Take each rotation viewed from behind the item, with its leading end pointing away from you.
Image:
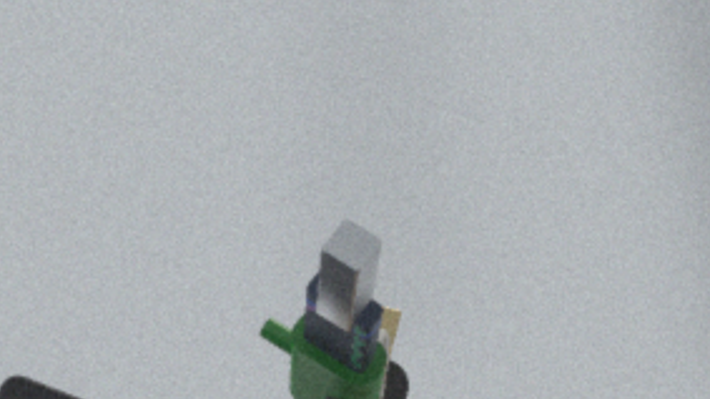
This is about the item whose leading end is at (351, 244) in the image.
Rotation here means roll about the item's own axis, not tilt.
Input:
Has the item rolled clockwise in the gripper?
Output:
No

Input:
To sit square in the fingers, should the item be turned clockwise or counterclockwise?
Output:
Clockwise
